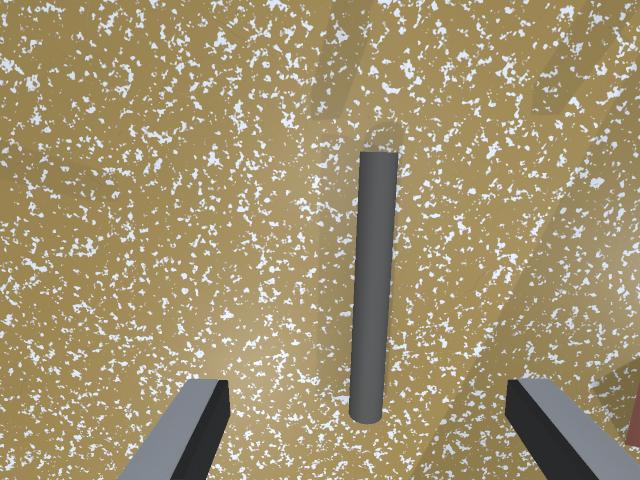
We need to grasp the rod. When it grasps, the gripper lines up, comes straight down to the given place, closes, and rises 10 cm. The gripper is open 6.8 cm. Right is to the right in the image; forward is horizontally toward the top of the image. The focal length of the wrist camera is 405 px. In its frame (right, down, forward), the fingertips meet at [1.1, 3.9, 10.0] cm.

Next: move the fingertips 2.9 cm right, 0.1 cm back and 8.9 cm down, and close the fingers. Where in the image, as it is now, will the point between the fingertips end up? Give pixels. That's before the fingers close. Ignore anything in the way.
[412, 285]

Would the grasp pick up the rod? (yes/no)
yes

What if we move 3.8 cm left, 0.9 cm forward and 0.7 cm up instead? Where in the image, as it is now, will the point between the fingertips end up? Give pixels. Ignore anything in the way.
[201, 376]
